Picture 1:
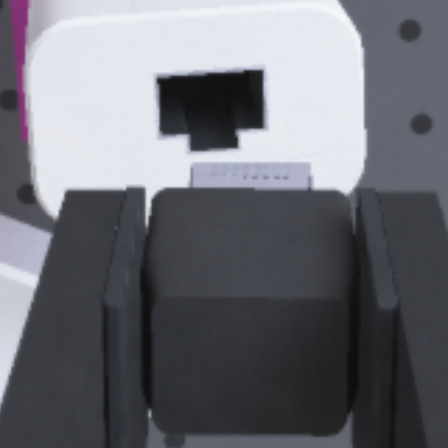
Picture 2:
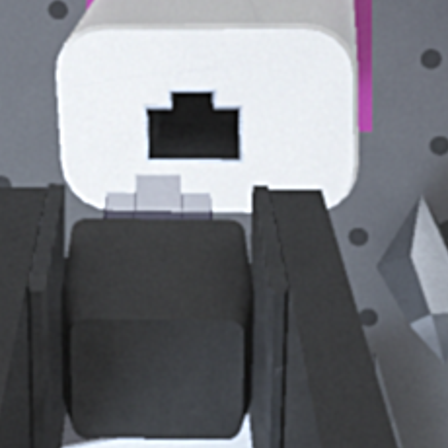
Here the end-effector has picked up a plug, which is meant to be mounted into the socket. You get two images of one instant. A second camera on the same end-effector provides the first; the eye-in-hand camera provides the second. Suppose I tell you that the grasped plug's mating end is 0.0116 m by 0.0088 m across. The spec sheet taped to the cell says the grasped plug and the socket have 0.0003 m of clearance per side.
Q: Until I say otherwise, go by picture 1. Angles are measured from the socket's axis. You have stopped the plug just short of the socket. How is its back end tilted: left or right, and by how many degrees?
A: Left, 7°

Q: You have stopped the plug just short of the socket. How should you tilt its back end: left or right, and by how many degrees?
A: Right, 7°

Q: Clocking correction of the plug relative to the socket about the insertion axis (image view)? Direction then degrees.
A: CCW 3 deg

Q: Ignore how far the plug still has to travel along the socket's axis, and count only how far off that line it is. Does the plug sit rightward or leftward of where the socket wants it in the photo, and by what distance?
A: Rightward, 1.3 mm

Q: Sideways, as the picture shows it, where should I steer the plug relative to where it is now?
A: Further left

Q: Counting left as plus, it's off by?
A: -1.3 mm
